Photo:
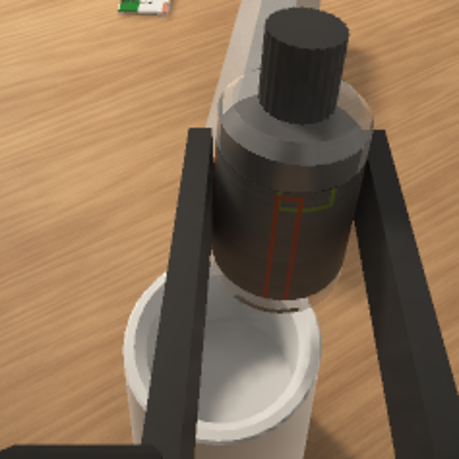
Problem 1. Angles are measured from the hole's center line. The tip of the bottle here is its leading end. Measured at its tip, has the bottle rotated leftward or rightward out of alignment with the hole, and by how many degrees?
Leftward, 2°

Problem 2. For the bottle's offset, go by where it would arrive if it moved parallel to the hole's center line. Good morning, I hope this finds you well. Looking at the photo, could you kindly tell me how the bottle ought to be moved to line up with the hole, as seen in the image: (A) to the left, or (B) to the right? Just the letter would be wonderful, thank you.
A

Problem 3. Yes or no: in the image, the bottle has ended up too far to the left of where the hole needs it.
No

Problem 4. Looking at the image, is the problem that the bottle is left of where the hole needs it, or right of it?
It's right of it.

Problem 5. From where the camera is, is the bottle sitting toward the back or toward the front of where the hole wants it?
back

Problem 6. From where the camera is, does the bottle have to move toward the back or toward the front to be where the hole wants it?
front
